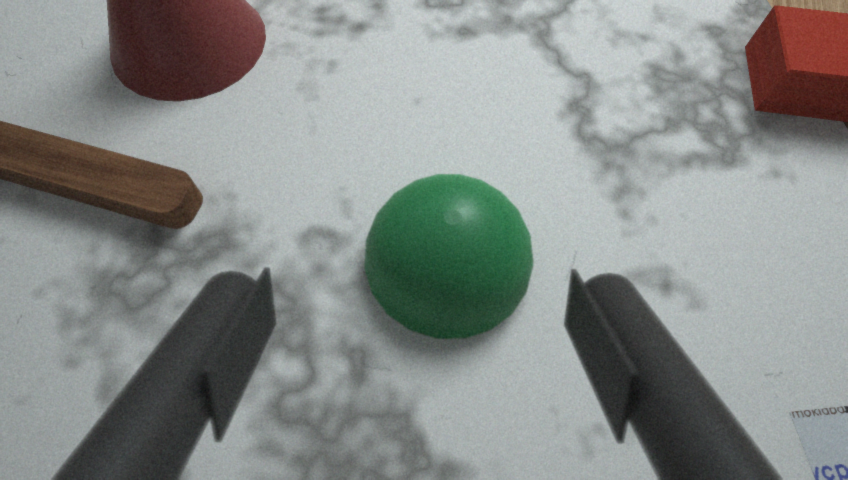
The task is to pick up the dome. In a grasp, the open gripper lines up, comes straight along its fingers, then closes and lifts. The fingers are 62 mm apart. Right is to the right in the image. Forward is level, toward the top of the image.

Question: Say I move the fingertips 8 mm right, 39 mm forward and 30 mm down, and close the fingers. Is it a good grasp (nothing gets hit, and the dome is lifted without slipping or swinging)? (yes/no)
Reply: no
